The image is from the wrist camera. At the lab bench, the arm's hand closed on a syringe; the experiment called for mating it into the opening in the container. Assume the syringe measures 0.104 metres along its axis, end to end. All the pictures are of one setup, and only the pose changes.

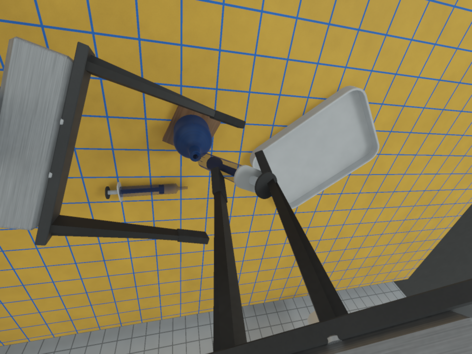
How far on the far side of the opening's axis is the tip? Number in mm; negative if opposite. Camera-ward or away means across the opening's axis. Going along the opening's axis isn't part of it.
-0.8
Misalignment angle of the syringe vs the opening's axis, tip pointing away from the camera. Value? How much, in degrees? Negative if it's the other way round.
14
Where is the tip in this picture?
[197, 157]
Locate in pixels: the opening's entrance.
[195, 156]
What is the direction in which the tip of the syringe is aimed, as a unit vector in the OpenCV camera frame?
[-0.55, -0.23, 0.80]
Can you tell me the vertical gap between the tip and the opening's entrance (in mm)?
3.4 mm

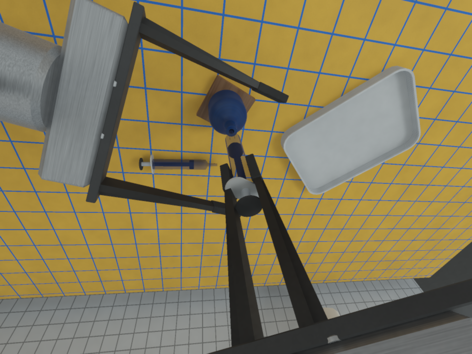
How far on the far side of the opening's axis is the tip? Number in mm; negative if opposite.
-1.1
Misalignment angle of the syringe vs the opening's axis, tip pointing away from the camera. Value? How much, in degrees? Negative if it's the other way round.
0
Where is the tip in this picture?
[230, 132]
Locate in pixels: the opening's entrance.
[231, 131]
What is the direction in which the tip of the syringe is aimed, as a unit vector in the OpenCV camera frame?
[-0.13, -0.59, 0.80]
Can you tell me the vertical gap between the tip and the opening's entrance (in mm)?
3.0 mm
